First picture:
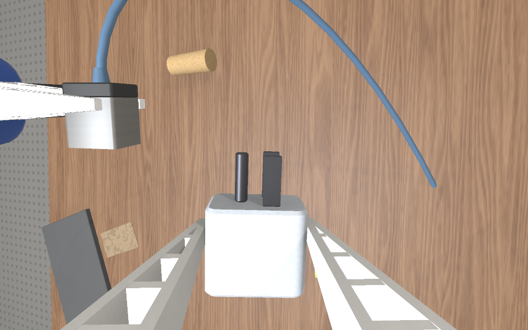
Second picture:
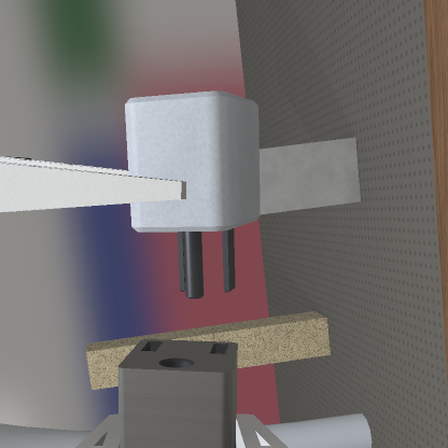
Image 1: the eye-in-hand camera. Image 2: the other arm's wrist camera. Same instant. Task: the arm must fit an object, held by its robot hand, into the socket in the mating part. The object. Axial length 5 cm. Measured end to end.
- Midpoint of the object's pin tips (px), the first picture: (258,153)
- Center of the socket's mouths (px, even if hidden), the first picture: (106,145)
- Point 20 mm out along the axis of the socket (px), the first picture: (109,193)
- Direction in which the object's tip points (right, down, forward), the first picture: [0.03, -0.99, -0.15]
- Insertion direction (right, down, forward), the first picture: [0.01, -0.98, -0.18]
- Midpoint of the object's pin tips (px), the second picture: (201,293)
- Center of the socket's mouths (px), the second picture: (181,354)
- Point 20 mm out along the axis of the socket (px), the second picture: (181,242)
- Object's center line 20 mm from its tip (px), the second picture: (199,218)
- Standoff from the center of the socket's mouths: 0.4 mm
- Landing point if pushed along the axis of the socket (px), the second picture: (201,294)
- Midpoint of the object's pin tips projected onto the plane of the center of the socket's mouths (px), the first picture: (258,152)
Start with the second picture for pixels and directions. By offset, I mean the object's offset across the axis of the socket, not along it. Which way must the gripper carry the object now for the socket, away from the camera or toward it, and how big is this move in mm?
Toward the camera, 63.7 mm.
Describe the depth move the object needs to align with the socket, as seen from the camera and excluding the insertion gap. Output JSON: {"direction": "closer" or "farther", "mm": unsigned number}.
{"direction": "closer", "mm": 63.7}
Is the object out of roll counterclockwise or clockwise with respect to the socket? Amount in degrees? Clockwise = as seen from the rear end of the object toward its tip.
11° clockwise
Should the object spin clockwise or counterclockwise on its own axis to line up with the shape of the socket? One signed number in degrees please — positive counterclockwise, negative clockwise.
11
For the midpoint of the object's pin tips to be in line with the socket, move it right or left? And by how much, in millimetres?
4.3 mm left
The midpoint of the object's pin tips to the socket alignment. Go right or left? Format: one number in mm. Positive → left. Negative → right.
4.3
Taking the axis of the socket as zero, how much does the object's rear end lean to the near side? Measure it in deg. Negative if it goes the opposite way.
1
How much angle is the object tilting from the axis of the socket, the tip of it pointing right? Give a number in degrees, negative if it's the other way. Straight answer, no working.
2
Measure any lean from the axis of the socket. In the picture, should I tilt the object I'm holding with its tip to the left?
Yes
